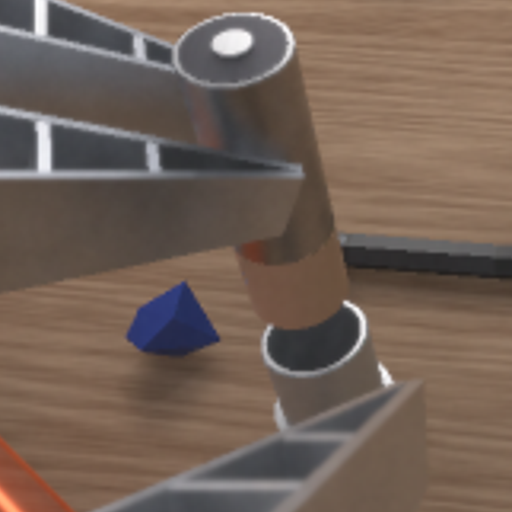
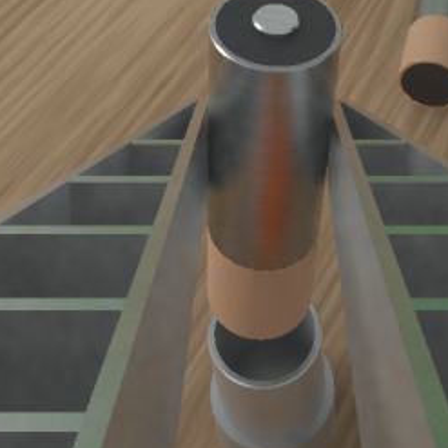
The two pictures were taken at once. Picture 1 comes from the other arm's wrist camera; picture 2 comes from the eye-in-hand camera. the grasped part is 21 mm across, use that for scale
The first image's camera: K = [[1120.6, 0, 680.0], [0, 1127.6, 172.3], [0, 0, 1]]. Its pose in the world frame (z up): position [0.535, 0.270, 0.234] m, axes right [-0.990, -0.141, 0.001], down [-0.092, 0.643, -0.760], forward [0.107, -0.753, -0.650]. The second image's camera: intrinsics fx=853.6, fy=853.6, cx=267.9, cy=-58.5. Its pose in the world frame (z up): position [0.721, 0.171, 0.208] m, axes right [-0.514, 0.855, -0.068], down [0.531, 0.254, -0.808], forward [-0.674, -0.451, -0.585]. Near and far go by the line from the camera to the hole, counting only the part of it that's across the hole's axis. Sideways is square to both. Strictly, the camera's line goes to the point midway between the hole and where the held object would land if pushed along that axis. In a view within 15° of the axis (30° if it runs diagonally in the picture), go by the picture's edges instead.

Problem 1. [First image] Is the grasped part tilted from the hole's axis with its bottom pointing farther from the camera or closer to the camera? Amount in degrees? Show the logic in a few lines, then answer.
If it were straight, the grasped part would be seen about 47° from end-on
It's seen about 40° from end-on
Its back end leans 47 - 40 = 7° closer to the camera, so its bottom points farther from the camera
Answer: Farther, 7°
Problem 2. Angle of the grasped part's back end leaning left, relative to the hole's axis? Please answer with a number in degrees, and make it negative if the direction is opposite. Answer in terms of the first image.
-1
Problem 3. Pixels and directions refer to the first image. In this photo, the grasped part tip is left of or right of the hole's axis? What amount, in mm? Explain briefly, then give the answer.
Bottom at (300, 292), hole at (314, 335)
Gap along the axis ≈ 14.4 mm
Pushed straight in, it lands at (314, 335)
Its miss has a component of 0.0 px right
Scale that way ≈ 4.58 px/mm
Offset = 0.0 / 4.58 = 0.0 mm
Answer: 0.0 mm
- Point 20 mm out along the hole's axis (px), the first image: (295, 274)
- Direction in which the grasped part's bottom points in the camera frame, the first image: [-0.07, 0.70, 0.71]
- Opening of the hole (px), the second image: (264, 330)
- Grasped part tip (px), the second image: (259, 291)
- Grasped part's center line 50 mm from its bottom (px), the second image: (270, 115)
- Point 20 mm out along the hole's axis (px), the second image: (257, 275)
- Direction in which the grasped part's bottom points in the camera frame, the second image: [-0.04, 0.83, 0.56]
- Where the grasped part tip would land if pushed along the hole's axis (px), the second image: (264, 330)
